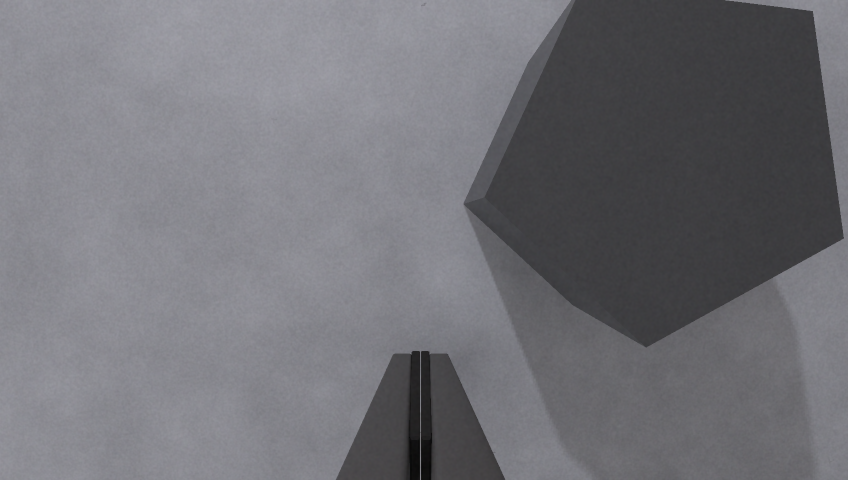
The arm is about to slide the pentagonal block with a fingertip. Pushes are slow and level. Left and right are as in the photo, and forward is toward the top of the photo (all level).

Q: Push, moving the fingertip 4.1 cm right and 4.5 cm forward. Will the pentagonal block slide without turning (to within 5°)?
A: Yes
